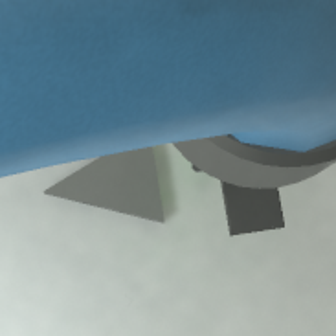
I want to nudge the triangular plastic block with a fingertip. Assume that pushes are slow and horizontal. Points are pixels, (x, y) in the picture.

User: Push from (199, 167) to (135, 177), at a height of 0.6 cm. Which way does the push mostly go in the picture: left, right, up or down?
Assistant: left

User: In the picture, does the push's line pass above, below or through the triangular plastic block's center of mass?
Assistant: Through it

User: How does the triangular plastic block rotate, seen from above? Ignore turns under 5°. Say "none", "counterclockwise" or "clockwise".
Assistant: none
